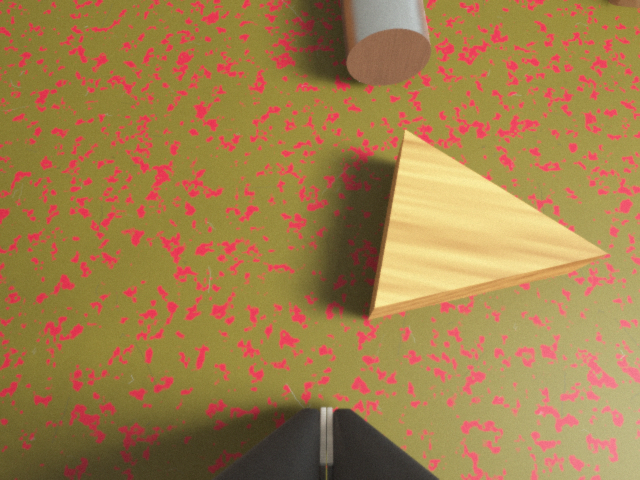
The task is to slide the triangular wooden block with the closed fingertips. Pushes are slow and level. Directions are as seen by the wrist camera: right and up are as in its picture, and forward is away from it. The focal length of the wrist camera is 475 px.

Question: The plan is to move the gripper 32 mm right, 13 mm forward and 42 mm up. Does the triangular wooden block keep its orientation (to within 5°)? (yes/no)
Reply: no
